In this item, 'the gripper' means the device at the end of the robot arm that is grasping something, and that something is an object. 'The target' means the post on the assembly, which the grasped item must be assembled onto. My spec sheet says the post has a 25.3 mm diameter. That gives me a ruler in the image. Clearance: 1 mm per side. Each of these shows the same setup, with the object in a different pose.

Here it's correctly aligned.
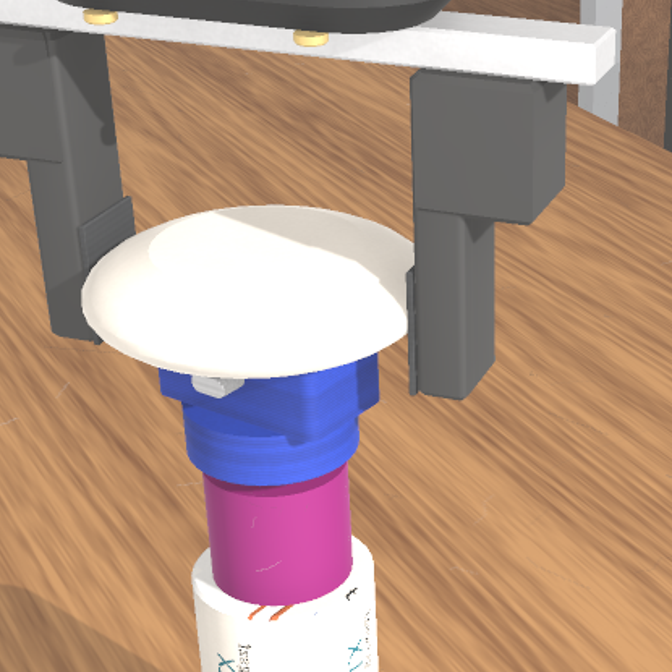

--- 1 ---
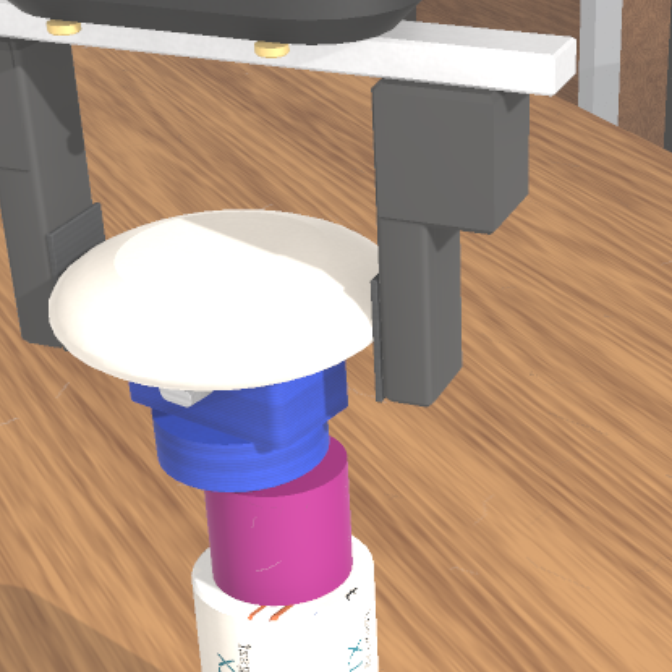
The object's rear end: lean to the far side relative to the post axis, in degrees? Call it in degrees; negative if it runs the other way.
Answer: -2
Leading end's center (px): (244, 447)
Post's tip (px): (274, 460)
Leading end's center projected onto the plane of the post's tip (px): (244, 456)

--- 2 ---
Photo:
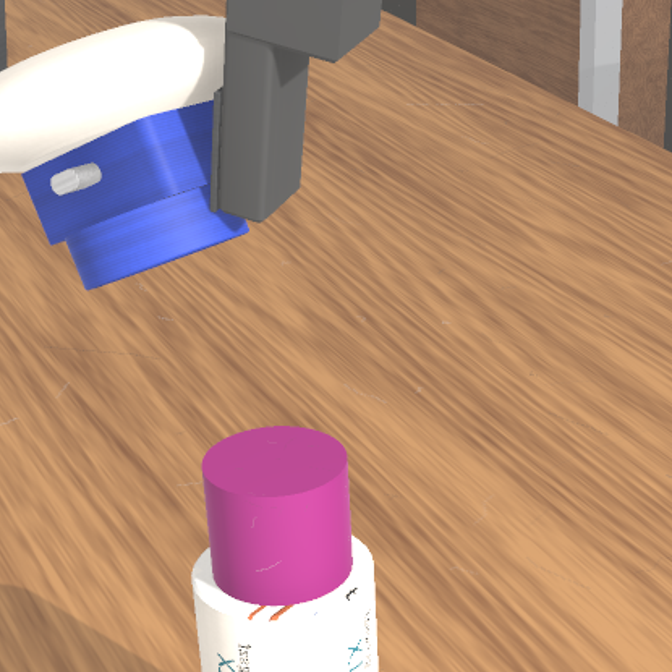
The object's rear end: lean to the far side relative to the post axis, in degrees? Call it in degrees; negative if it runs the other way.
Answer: 23
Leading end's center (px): (169, 261)
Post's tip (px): (274, 460)
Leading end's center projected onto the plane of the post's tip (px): (186, 422)

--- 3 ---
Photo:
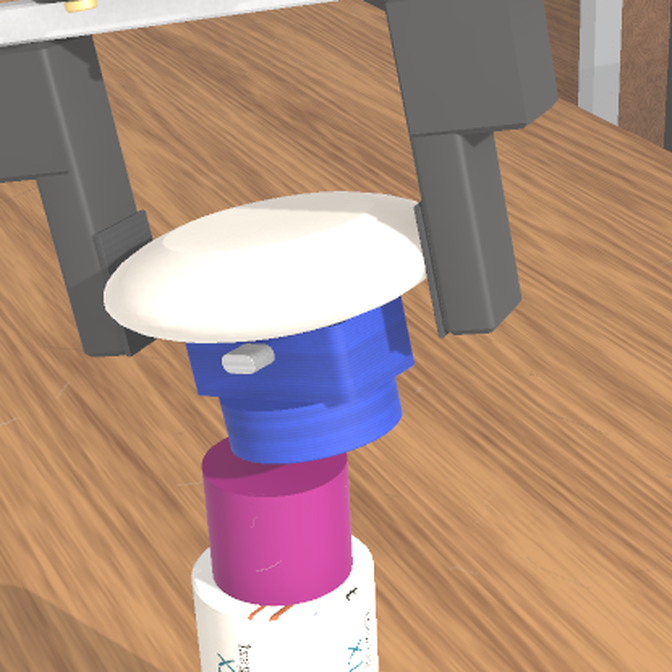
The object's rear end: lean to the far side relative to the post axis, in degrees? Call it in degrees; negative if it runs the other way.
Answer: 9
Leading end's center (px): (317, 429)
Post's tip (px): (274, 460)
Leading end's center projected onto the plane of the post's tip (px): (319, 468)
